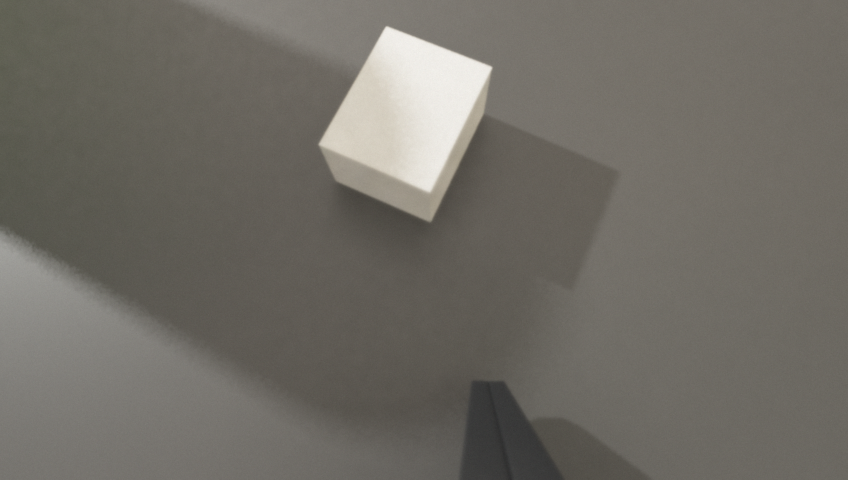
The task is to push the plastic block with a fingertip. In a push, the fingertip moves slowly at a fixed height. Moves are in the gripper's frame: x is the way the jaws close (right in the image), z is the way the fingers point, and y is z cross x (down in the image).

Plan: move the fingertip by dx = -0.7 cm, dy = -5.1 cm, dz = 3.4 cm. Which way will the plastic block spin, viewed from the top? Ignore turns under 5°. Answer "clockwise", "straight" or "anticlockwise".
anticlockwise
